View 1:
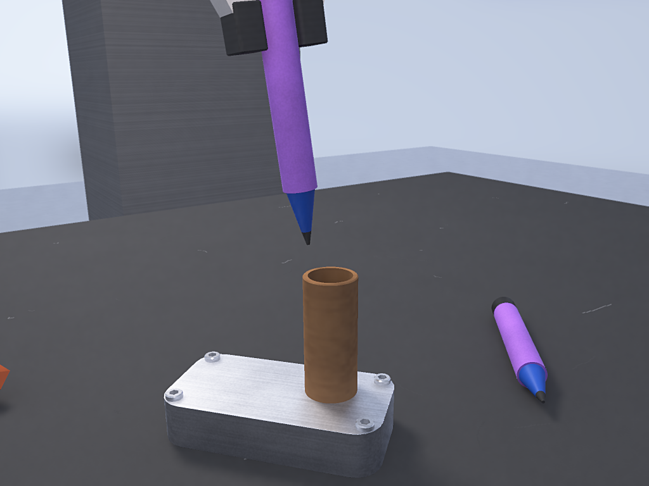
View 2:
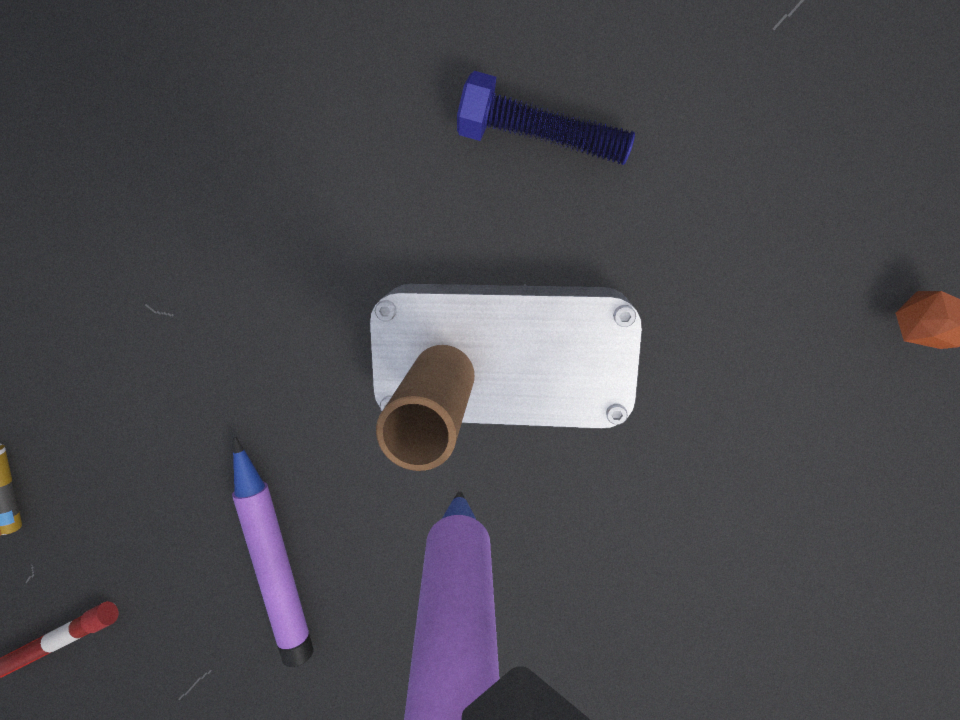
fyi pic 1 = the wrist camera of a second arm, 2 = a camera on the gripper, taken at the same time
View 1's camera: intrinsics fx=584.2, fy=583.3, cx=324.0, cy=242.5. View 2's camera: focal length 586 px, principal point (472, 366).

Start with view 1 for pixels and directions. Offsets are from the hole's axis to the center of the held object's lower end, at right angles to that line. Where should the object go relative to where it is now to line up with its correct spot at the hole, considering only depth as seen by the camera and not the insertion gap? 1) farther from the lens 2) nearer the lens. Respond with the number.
2

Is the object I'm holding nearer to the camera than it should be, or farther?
It's farther than it should be.

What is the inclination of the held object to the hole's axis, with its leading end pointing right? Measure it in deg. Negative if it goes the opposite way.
7

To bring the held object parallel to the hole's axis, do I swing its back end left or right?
Right

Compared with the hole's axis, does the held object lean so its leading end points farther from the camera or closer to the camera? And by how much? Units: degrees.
Farther, 1°
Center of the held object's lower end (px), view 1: (308, 244)
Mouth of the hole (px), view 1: (330, 275)
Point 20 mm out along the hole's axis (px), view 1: (330, 221)
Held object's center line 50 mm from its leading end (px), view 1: (289, 112)
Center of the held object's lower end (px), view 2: (459, 493)
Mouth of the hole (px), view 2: (415, 434)
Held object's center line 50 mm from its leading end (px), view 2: (455, 641)
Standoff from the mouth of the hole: 7.5 mm
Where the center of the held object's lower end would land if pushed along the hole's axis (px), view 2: (463, 478)
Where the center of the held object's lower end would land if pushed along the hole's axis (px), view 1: (308, 263)
